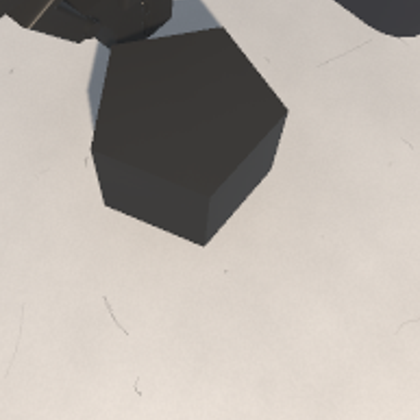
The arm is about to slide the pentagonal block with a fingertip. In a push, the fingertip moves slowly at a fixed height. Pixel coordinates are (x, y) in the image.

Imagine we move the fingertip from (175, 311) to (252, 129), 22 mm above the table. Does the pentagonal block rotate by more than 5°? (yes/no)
yes
